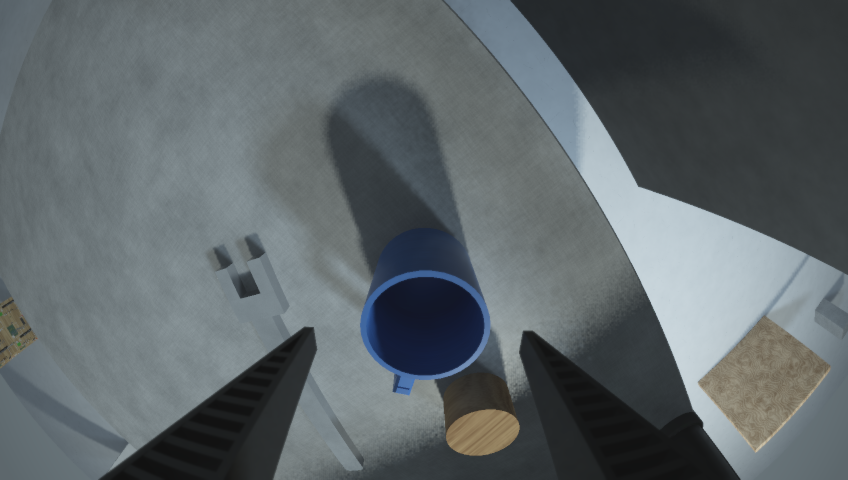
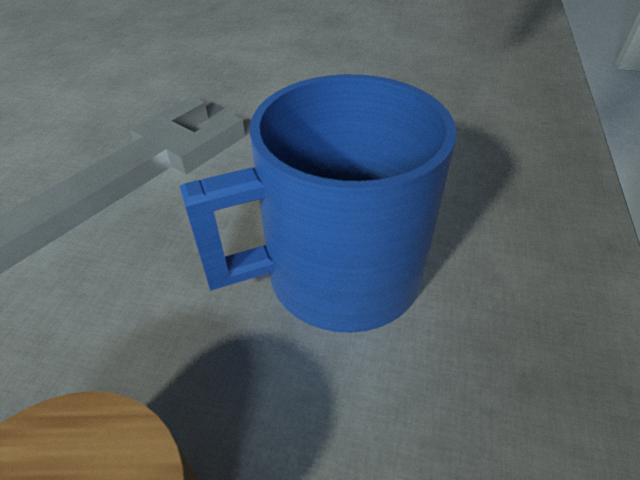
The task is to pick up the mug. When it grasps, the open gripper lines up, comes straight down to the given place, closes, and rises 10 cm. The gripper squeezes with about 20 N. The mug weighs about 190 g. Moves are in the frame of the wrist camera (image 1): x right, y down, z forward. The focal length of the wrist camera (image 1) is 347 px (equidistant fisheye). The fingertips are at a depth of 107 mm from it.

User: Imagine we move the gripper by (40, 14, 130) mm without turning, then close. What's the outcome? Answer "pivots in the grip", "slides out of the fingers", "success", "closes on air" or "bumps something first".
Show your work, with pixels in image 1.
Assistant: Open fingertips: (431, 307) and (524, 306)
Their height above the table: 36 mm
Way in: clear.
The fingers overlap it by 45 mm from their tips.
Width at the pads: 7 mm
Once gripped, the pads press on it about 10° from head-on.
Weight: about 190 g
Center of mass: (422, 301), 35 mm horizontally from the middle of where it's gripped
The pads can hold that.
Answer: success

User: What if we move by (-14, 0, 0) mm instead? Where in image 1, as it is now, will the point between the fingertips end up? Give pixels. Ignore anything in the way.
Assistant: (373, 342)

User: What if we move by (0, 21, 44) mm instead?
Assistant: (420, 358)

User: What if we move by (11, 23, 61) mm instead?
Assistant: (441, 351)

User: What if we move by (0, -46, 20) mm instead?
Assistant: (418, 204)

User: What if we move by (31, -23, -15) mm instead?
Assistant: (530, 274)

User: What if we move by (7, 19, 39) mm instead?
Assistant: (435, 357)

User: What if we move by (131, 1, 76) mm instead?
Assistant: (636, 295)

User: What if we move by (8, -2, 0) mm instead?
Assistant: (443, 338)
